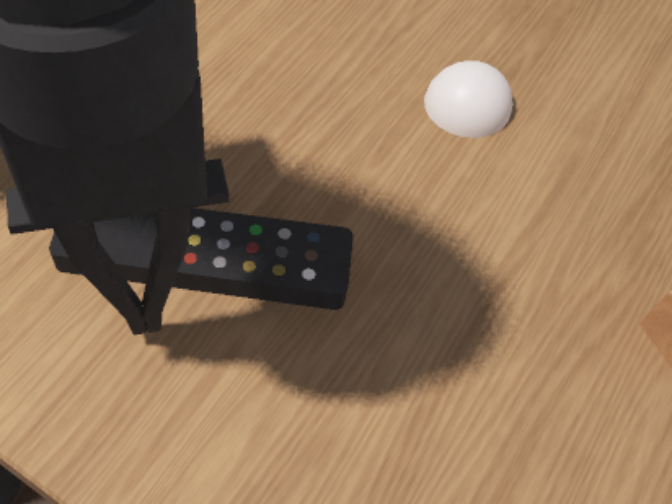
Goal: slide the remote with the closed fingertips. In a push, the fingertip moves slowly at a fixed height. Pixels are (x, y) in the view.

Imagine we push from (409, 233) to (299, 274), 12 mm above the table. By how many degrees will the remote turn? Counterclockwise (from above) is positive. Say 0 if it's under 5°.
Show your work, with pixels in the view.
In the view, it goes mostly left.
The center of mass is at (202, 250).
The push's line passes below the center of mass.
Pushing left, below the center of mass, turns it clockwise.
Answer: -10
